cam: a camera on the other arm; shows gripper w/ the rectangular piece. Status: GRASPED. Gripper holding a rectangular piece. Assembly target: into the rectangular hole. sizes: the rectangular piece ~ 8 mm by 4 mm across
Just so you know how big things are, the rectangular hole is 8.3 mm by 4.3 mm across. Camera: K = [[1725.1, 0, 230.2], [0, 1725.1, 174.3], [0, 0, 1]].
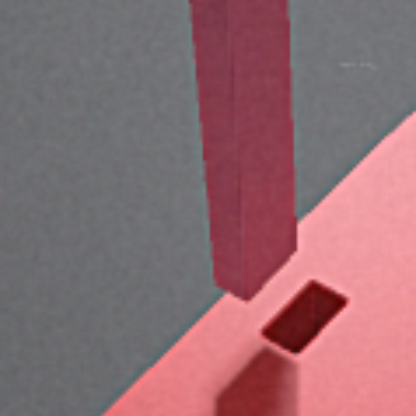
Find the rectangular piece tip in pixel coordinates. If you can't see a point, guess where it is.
(256, 266)
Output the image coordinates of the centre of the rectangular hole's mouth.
(304, 316)
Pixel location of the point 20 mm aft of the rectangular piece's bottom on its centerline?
(246, 109)
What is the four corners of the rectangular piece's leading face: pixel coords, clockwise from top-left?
(264, 231), (299, 248), (248, 303), (212, 284)
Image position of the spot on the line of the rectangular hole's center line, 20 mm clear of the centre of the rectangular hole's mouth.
(301, 166)
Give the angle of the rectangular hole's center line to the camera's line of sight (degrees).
41°
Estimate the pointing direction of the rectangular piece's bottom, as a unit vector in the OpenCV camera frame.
[0.05, 0.70, 0.71]
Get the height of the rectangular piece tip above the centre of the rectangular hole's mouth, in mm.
7 mm
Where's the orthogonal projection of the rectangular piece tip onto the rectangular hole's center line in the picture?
(303, 268)
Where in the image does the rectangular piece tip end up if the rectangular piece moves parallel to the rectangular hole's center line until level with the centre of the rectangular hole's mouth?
(258, 314)
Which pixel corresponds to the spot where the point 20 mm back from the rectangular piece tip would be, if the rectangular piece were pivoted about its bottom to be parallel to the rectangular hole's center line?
(248, 106)
